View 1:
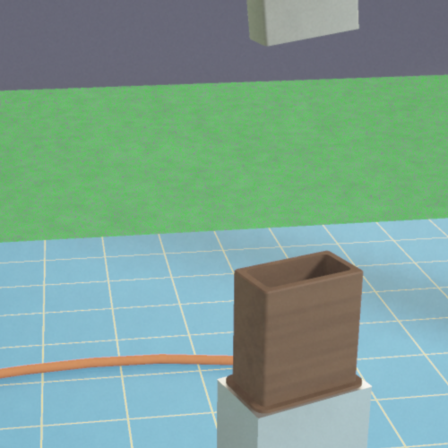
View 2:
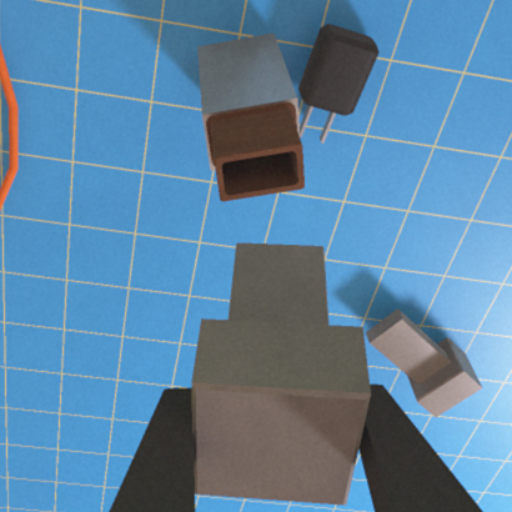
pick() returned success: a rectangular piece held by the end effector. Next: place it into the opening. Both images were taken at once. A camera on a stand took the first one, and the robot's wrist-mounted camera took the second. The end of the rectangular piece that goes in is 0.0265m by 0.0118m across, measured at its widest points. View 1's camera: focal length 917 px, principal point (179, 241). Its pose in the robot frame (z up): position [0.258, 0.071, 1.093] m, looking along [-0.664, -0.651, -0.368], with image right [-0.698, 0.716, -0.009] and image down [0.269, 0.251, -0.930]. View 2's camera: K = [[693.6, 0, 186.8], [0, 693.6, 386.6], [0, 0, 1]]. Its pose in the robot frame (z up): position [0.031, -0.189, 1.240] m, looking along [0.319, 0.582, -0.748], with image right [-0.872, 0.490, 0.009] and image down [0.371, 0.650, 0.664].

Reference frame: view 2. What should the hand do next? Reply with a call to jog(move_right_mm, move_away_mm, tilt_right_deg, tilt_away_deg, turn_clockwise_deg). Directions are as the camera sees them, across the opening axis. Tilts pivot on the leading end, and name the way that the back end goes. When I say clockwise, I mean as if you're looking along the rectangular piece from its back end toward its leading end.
jog(-0.2, 2.3, 7, 0, -8)
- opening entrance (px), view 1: (298, 270)
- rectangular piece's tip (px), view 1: (303, 33)
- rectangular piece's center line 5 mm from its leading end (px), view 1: (302, 14)
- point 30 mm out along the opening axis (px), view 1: (302, 169)
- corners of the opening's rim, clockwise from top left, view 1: (243, 270), (326, 253), (353, 269), (268, 288)
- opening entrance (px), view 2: (260, 173)
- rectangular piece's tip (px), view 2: (278, 261)
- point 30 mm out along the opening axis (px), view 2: (267, 211)
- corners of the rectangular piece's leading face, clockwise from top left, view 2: (236, 242), (324, 246), (320, 279), (234, 275)
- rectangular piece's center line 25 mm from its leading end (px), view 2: (277, 309)
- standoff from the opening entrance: 66.7 mm
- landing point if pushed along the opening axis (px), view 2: (259, 168)
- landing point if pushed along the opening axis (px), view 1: (294, 267)
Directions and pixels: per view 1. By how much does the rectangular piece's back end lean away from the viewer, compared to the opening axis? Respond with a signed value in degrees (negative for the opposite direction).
-4.1
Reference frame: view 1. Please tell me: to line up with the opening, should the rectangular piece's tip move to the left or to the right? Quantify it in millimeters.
1.2 mm right
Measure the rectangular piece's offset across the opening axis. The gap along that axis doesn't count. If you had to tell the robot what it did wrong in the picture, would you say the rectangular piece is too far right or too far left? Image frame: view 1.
I'd say it's too far left.
